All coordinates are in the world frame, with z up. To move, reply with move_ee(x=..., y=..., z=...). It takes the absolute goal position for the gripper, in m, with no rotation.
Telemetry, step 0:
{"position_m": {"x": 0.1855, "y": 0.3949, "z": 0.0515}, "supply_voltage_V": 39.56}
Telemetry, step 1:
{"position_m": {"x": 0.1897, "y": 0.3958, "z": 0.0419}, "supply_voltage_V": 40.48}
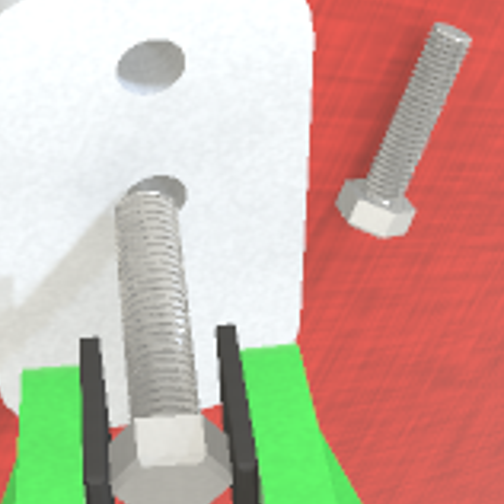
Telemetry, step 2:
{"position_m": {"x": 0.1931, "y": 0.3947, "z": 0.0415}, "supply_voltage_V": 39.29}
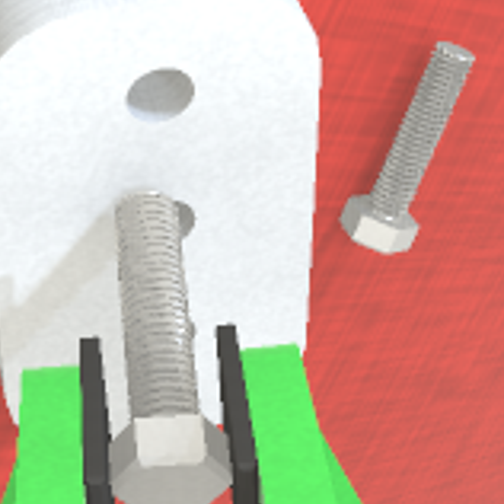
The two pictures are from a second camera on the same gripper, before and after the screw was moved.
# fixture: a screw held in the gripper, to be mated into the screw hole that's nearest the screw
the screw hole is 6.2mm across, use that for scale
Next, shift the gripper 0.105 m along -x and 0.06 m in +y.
move_ee(x=0.0881, y=0.4547, z=0.0415)
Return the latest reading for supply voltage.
39.29 V
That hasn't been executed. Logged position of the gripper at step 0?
{"x": 0.1855, "y": 0.3949, "z": 0.0515}
